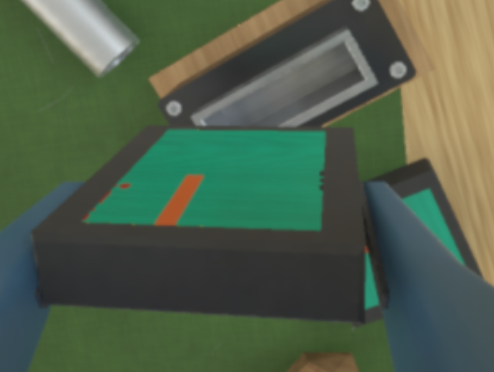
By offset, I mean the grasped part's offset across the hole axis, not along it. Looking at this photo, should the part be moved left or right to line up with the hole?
It should be moved right.
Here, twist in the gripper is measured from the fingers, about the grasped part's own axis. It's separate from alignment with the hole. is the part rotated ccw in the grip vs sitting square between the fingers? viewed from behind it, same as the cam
yes
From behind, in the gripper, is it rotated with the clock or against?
against
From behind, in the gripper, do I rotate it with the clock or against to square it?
with
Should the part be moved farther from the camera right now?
No
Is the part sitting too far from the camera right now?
Yes
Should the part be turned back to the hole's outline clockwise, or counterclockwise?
counterclockwise
